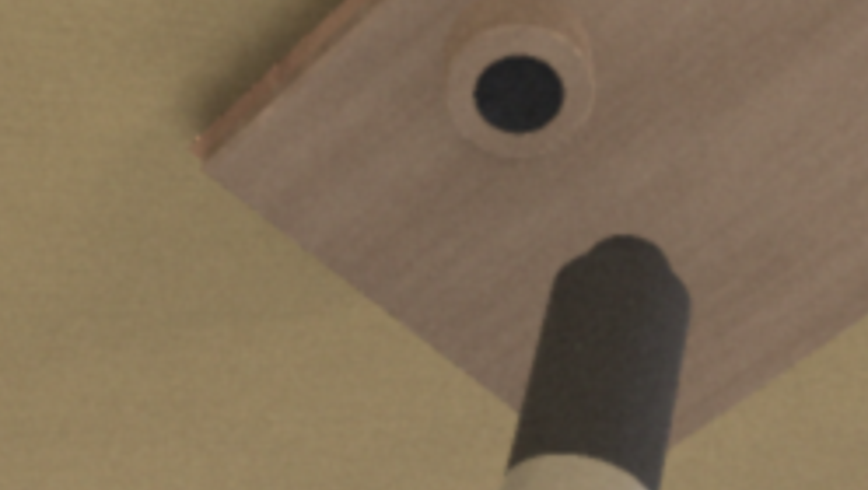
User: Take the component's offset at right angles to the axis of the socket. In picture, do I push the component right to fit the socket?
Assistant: No
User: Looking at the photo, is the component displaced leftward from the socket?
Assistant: No
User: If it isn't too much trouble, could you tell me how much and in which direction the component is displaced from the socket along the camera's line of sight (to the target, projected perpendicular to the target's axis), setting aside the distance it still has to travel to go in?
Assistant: 15.3 mm away from the camera
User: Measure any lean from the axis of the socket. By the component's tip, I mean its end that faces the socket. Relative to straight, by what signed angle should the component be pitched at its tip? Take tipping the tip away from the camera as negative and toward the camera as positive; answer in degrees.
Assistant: -6°
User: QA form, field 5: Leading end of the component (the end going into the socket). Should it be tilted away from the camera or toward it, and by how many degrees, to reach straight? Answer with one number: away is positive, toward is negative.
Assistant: 6°
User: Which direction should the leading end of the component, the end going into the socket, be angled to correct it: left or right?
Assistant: left
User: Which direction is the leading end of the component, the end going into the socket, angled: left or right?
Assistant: right
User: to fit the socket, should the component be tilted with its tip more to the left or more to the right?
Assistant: left
